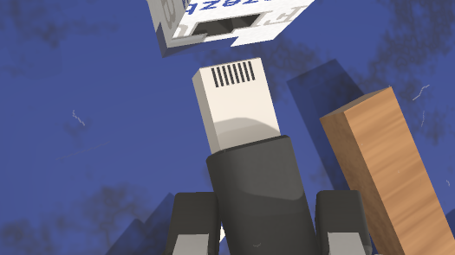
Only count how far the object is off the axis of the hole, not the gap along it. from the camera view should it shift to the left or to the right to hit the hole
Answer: to the right
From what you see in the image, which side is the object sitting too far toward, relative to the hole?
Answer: The left
